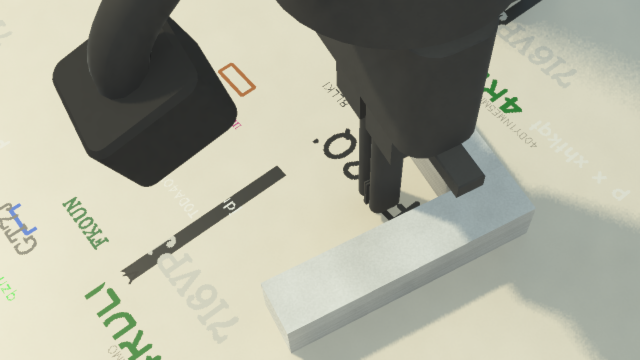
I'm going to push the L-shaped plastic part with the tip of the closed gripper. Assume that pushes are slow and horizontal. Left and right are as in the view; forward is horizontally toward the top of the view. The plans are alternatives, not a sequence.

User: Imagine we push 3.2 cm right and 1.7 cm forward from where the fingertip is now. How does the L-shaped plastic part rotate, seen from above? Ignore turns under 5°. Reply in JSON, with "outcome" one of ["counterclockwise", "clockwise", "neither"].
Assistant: {"outcome": "clockwise"}

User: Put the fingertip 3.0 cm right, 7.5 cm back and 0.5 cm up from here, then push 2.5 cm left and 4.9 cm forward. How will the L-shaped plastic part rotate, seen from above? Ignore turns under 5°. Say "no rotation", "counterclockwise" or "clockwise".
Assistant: clockwise

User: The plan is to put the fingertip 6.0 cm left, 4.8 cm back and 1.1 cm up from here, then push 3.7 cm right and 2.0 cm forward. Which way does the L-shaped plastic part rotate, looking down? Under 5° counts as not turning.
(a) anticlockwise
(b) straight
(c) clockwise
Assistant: b

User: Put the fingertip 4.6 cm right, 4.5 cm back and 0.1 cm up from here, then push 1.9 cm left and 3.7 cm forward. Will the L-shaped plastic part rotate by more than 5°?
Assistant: Yes.

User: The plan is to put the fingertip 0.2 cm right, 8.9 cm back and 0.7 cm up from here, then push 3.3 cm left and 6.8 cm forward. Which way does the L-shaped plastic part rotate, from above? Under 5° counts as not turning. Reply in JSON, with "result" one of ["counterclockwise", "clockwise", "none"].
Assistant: {"result": "clockwise"}

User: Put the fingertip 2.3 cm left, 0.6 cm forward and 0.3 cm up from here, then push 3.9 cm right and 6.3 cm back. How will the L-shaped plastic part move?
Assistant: It slides, and turns counterclockwise by about 35° (seen from above).

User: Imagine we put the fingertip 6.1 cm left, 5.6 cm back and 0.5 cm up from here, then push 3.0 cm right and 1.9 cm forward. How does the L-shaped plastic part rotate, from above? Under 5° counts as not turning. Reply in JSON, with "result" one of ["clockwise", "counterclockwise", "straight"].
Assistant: {"result": "straight"}

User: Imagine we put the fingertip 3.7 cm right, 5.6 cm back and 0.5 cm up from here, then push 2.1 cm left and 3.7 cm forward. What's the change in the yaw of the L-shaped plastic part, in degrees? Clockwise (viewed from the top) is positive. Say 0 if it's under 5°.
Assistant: 0
